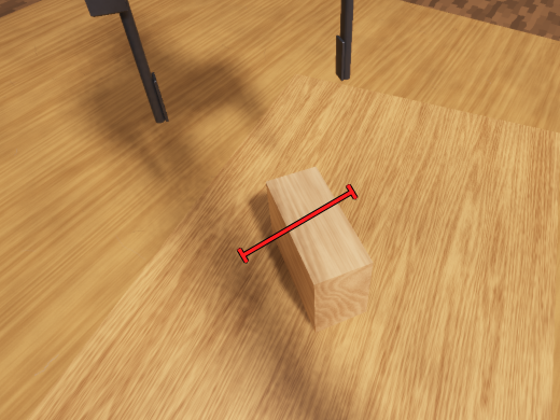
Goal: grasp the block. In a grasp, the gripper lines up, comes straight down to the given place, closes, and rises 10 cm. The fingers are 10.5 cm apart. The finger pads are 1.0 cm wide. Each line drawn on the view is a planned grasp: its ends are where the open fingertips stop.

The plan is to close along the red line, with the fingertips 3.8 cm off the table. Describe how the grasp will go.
It's held firmly, and lifts cleanly.
